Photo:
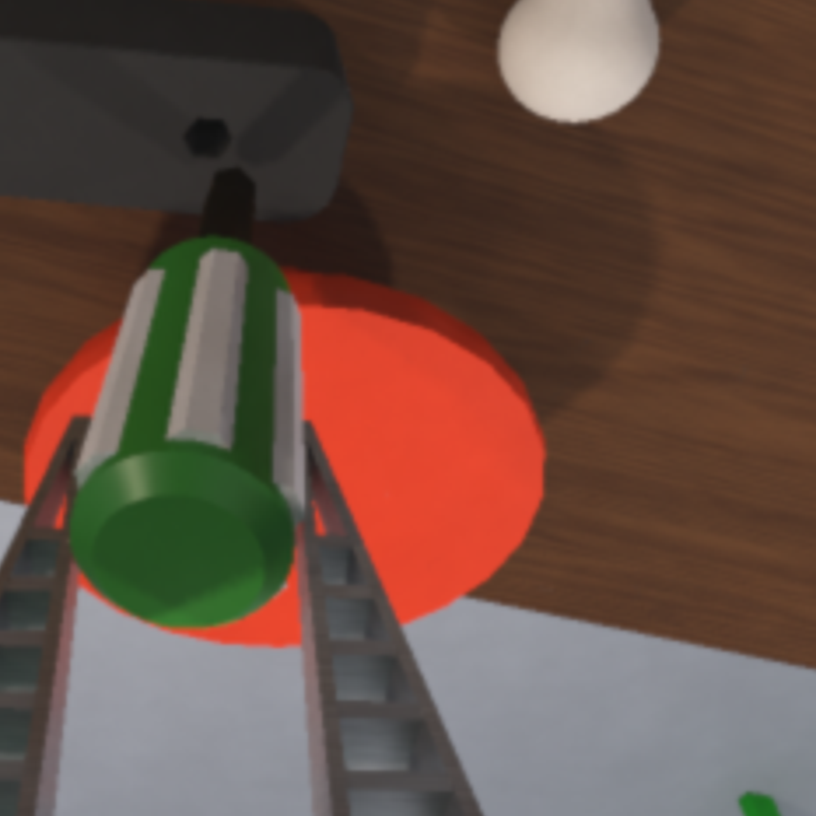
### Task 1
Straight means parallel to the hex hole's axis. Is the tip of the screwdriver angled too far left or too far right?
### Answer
Too far right
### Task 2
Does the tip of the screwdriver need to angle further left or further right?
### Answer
Further left
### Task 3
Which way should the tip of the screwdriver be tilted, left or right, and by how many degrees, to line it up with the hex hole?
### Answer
Left, 4 degrees
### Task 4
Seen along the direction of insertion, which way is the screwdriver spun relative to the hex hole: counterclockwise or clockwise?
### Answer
It's spun counterclockwise.
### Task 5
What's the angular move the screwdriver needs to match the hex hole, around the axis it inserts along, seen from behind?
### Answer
21 degrees clockwise
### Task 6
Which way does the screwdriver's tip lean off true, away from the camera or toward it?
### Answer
Away
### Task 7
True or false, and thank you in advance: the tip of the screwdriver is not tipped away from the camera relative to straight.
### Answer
False
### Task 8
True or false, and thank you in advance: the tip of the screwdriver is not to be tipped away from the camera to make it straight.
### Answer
True
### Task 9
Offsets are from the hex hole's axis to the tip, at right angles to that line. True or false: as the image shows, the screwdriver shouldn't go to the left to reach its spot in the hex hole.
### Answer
False
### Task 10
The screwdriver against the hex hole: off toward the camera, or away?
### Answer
away
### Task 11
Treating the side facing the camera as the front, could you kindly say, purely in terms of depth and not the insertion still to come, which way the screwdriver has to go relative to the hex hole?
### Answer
Toward the front
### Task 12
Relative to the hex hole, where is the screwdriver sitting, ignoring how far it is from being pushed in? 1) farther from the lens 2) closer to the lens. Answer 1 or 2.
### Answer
1
